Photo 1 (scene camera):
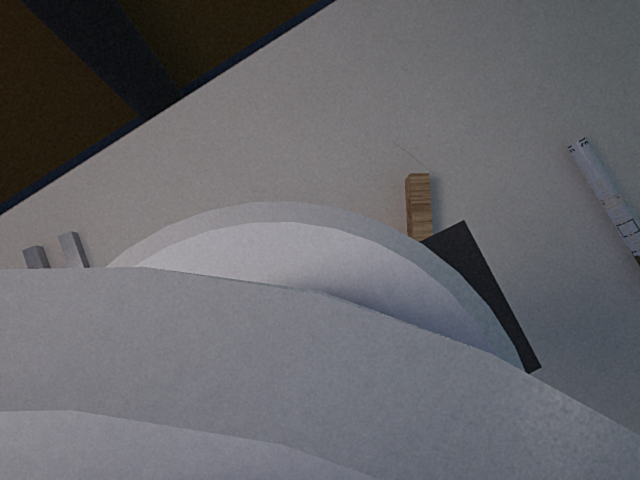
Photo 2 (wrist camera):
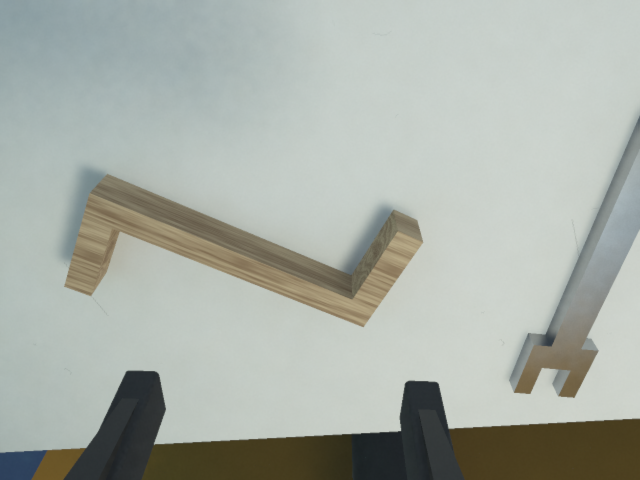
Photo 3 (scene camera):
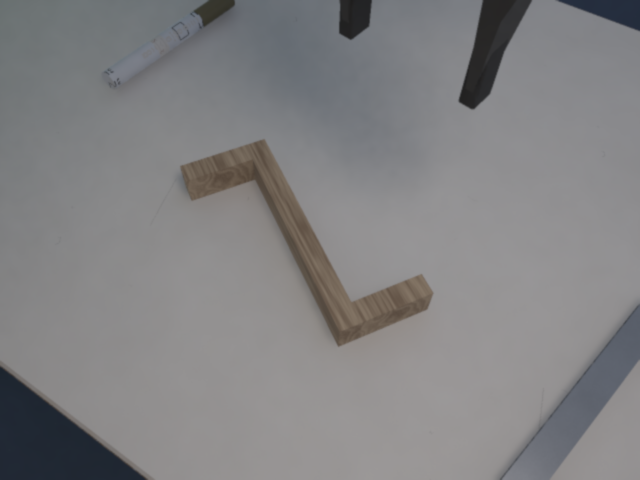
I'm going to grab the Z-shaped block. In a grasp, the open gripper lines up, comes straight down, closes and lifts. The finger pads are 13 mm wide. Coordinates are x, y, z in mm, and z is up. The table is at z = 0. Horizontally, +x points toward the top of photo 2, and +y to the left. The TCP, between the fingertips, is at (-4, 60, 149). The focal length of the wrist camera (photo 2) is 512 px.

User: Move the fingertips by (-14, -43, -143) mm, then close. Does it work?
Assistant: No

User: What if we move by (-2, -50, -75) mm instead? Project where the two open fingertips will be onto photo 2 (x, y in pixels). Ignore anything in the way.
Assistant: (344, 249) and (507, 254)

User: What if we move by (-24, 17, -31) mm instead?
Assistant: (152, 368) and (337, 375)

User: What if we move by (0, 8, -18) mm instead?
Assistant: (154, 344) and (369, 351)

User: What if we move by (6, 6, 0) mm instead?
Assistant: (137, 375) and (380, 384)
